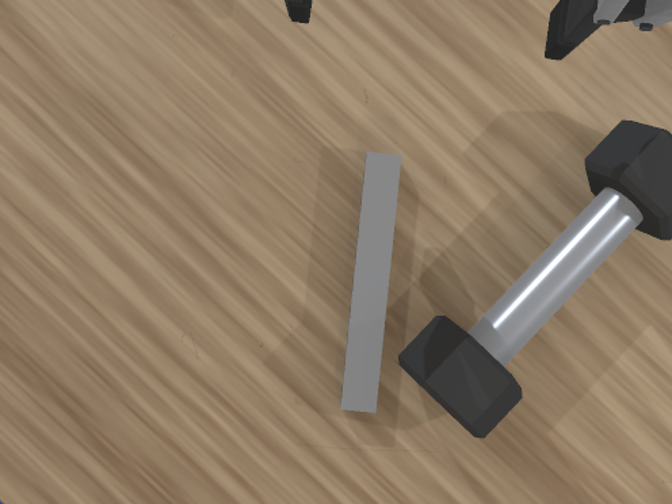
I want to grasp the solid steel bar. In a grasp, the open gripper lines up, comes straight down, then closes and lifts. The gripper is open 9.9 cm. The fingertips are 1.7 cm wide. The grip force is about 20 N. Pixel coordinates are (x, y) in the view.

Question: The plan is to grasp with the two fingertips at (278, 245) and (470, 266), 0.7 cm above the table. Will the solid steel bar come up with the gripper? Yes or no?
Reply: Yes
